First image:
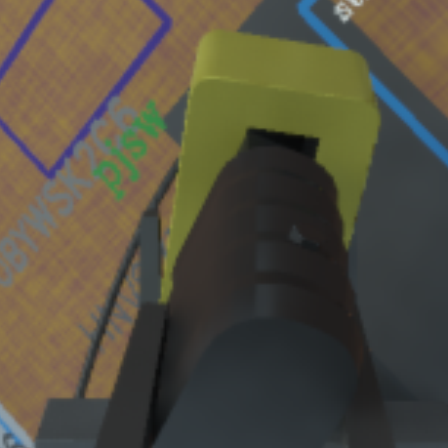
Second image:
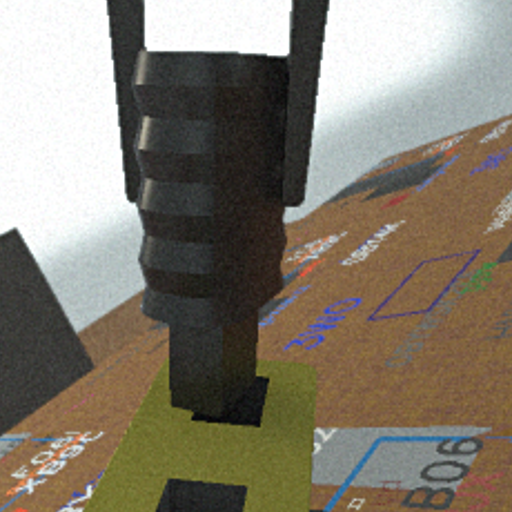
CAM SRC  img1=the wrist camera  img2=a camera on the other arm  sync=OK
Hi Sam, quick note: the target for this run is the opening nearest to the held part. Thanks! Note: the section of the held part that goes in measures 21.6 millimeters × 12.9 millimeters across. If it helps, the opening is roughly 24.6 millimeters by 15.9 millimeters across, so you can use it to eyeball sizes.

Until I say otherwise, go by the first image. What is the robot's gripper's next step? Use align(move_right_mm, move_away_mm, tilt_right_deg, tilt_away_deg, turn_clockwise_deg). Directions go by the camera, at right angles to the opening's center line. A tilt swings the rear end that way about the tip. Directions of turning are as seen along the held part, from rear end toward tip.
align(4.3, 0.4, 0, 3, -15)

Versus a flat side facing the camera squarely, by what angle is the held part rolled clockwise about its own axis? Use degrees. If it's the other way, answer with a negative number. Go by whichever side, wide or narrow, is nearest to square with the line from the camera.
23.5

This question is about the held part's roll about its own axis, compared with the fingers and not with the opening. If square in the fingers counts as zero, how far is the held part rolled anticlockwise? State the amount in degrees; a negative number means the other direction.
-24.5

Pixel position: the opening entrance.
(274, 181)

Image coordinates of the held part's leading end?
(254, 180)

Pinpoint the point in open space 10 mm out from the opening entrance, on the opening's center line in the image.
(274, 205)

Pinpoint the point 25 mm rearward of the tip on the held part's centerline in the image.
(253, 241)

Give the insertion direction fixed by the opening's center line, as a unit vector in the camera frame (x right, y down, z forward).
[0.00, -0.46, 0.89]

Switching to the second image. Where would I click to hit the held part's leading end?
(214, 394)

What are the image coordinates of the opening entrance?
(232, 397)

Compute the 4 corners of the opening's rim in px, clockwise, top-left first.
(209, 372), (270, 377), (260, 427), (190, 420)

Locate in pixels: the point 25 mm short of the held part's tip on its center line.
(216, 295)

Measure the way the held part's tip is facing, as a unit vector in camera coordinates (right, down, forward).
[-0.02, 0.91, 0.42]

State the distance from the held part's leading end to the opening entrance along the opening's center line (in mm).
0.6 mm

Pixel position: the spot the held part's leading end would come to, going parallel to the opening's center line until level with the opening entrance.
(214, 396)

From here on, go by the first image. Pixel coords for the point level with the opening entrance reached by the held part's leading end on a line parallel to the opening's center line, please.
(254, 179)

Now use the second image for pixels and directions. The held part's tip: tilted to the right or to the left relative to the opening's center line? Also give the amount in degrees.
Left, 0.4°

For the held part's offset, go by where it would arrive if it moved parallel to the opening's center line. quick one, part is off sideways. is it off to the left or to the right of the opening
to the left

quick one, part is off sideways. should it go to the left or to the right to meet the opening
to the right
